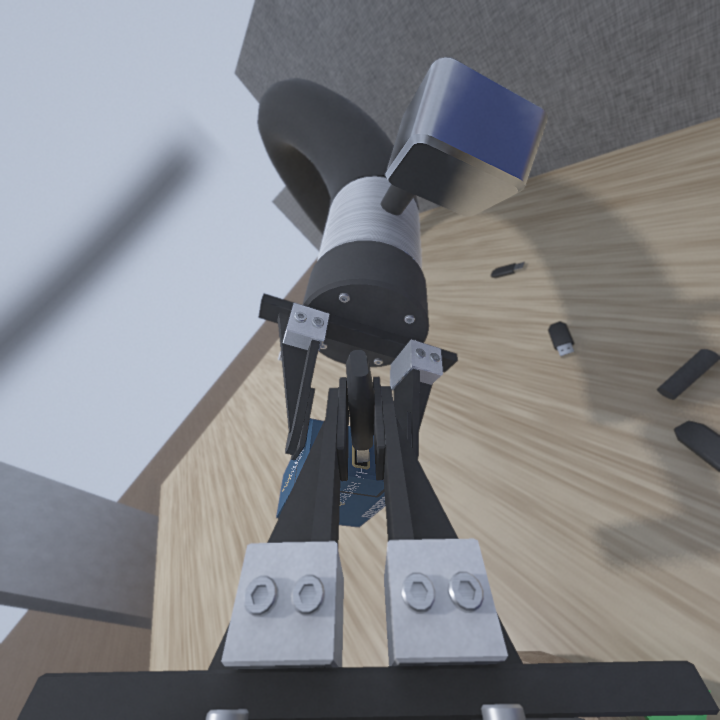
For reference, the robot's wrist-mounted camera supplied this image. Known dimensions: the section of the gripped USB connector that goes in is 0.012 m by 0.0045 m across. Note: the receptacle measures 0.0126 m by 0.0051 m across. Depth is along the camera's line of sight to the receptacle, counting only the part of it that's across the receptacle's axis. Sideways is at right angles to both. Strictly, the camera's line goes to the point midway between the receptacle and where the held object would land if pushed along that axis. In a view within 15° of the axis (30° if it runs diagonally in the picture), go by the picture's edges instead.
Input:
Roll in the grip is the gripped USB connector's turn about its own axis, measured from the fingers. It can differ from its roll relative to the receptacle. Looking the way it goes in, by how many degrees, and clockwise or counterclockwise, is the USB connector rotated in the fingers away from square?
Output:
It's rotated 5° counterclockwise away from square.
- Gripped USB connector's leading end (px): (361, 448)
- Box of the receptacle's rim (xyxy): [354, 433, 367, 466]

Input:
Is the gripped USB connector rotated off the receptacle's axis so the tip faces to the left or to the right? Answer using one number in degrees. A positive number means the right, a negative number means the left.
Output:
+20

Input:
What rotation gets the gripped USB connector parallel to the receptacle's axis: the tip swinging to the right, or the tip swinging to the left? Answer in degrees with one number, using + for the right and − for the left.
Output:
-20
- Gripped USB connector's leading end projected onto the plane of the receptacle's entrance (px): (360, 449)
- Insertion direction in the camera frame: [-0.35, 0.64, 0.68]

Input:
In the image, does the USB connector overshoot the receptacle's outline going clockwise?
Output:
No.

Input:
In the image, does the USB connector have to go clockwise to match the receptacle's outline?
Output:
Yes.
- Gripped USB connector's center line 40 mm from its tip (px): (359, 372)
